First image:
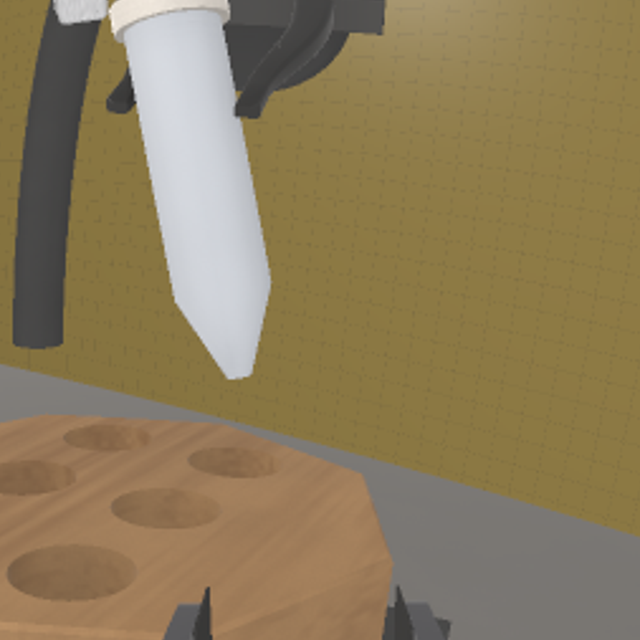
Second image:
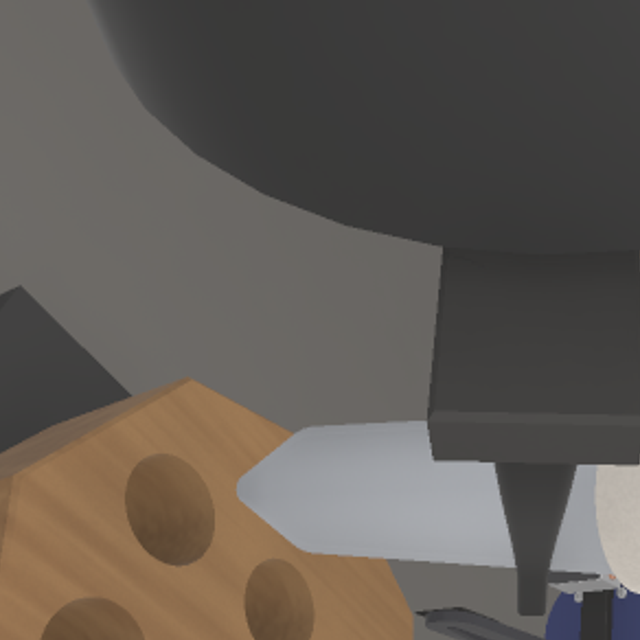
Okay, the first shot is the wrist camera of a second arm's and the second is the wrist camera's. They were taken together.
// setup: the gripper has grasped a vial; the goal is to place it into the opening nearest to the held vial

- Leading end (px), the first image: [239, 376]
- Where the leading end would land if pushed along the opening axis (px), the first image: [233, 461]
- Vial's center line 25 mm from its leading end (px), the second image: [317, 489]
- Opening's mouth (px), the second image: [172, 509]
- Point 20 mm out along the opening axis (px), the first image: [240, 399]
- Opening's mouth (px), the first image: [235, 461]
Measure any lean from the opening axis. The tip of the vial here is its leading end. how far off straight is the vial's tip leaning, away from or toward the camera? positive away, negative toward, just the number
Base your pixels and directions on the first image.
-6°
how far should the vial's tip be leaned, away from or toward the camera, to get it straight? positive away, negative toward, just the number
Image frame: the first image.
+6°
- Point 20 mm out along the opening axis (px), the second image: [230, 493]
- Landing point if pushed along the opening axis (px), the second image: [170, 510]
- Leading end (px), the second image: [248, 489]
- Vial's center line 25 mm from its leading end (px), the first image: [223, 295]
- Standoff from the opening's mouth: 26.7 mm
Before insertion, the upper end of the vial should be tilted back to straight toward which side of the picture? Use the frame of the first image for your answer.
Right
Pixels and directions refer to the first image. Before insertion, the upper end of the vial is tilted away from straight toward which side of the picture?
Left
